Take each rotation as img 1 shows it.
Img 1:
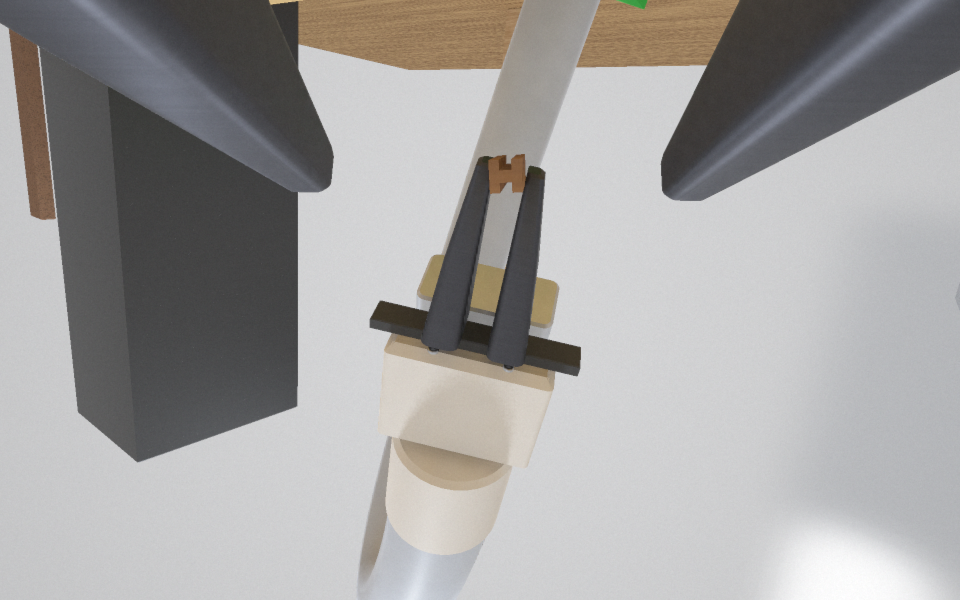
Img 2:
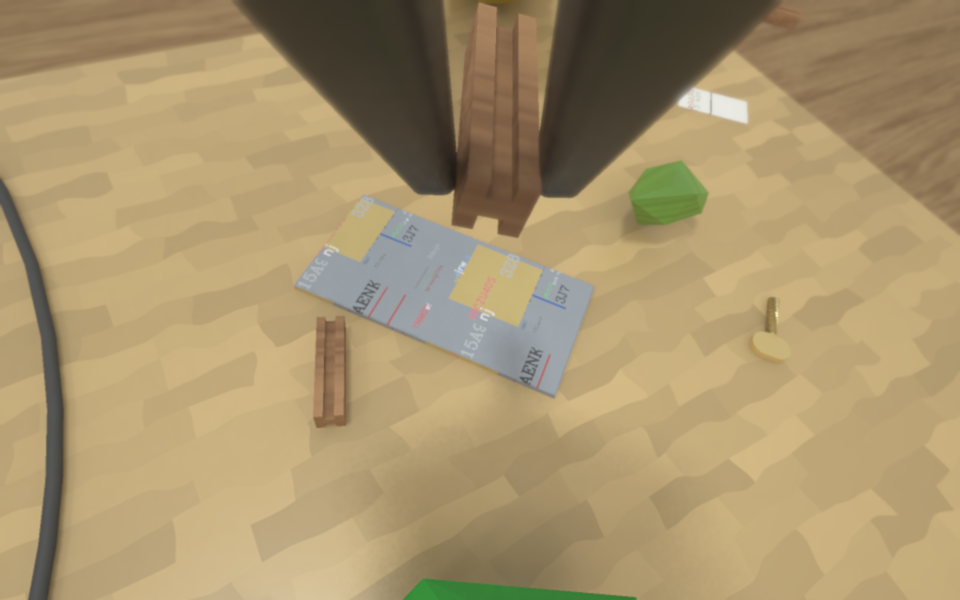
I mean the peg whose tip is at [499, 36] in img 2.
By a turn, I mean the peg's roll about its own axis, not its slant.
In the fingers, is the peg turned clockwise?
no

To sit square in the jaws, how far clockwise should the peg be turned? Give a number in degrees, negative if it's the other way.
15
